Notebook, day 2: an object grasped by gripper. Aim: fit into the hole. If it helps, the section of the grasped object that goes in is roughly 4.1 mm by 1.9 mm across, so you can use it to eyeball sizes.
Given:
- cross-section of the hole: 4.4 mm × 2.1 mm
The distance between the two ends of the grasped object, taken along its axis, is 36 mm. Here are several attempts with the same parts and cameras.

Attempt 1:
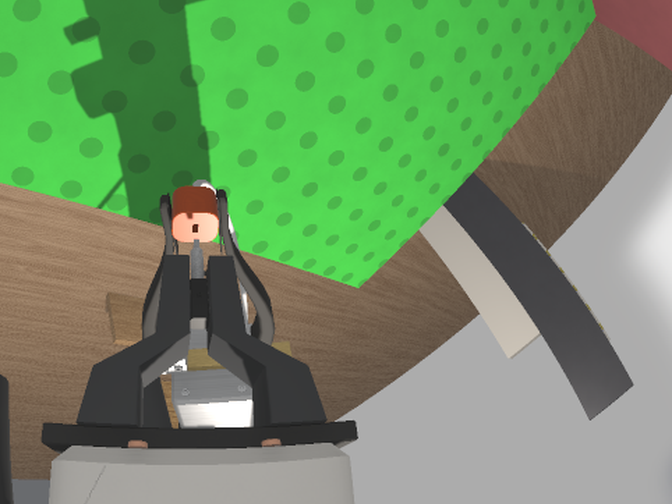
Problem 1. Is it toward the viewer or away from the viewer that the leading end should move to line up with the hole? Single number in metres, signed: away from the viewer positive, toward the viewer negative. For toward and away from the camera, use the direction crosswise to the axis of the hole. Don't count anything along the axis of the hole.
0.0000
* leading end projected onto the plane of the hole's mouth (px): (195, 228)

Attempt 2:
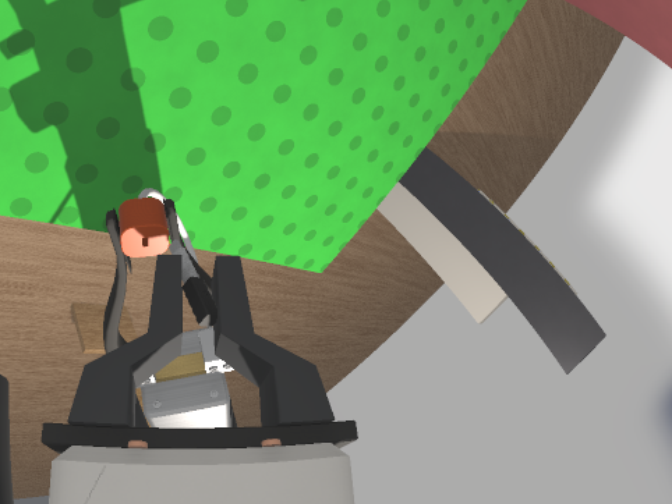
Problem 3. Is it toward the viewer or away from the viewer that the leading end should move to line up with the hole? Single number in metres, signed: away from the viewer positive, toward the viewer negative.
-0.0014
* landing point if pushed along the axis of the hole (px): (172, 240)

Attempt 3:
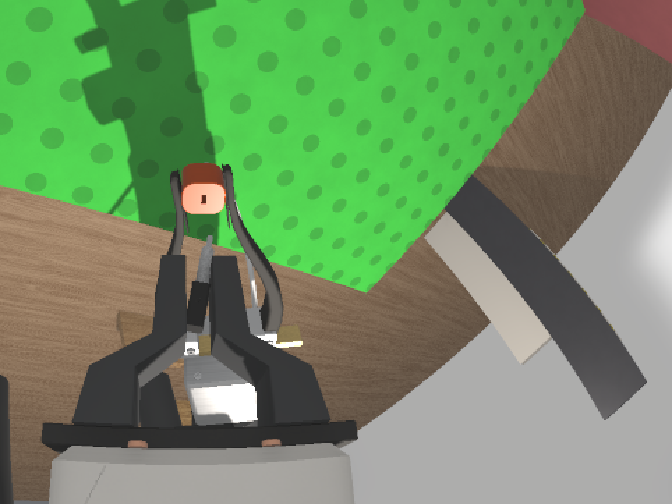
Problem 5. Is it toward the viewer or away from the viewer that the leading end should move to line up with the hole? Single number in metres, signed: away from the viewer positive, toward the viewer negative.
0.0002
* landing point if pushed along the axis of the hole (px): (206, 198)

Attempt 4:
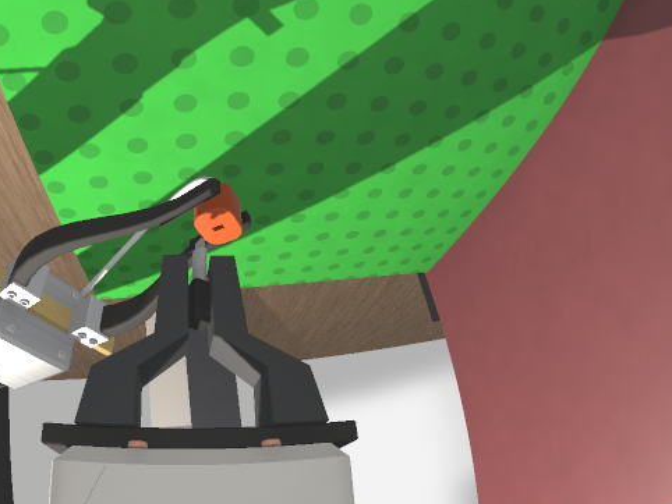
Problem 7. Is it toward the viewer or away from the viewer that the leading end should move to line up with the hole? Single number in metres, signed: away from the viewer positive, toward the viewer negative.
0.0011
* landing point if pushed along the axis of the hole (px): (200, 225)

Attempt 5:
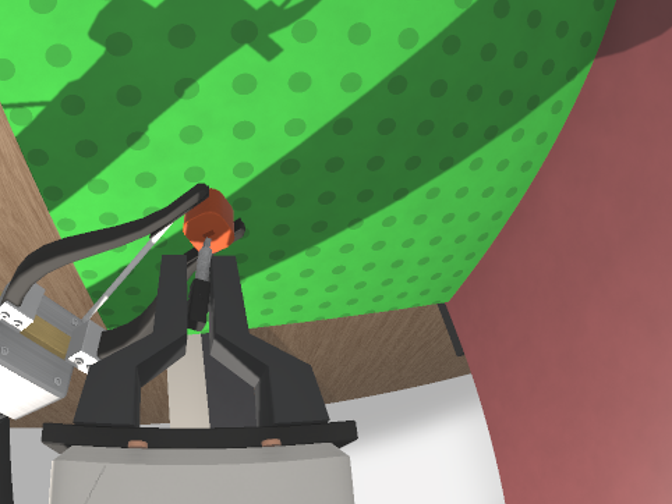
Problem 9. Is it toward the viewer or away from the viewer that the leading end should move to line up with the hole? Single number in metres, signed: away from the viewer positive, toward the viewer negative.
-0.0029
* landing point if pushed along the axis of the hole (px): (207, 240)

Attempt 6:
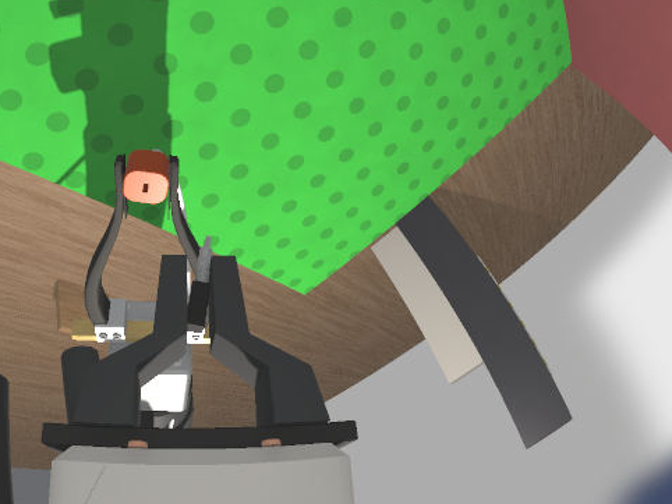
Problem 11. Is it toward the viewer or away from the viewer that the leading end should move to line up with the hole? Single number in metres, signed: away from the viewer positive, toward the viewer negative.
-0.0047
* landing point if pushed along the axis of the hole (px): (204, 197)

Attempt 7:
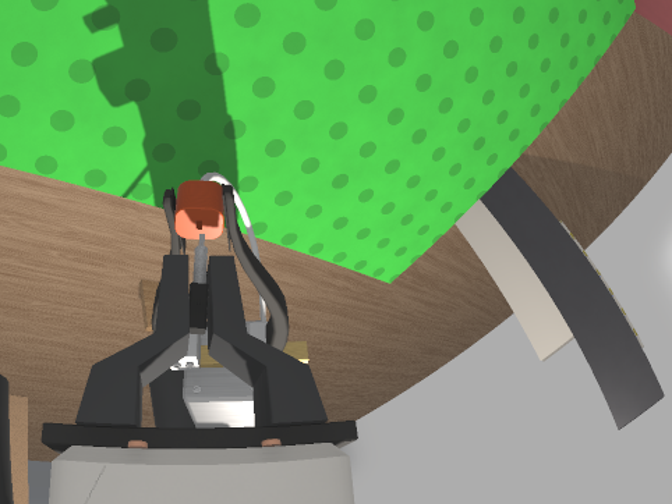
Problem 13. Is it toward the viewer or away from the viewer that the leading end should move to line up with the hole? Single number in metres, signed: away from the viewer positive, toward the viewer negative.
-0.0022
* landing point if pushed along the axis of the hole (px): (202, 229)

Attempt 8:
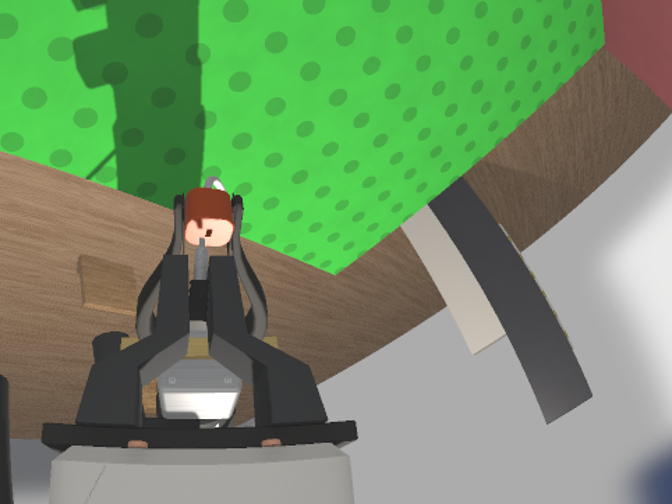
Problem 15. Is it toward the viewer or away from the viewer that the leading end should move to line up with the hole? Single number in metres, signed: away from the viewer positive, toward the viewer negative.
0.0005
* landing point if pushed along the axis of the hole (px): (201, 232)
